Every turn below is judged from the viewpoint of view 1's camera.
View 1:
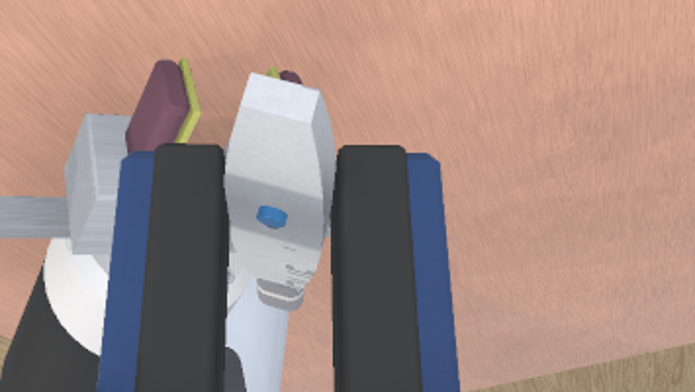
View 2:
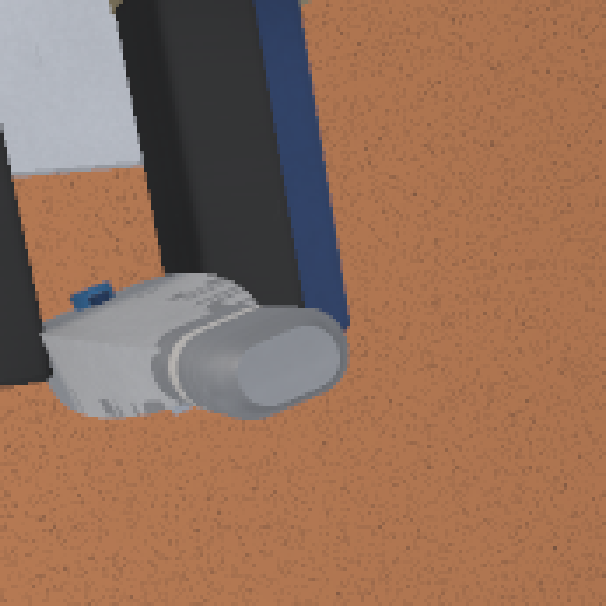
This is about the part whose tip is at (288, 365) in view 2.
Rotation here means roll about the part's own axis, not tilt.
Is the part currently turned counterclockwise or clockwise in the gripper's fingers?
Clockwise

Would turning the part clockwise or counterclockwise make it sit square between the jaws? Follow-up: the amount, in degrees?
Counterclockwise, 15°

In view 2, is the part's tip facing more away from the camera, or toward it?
Toward
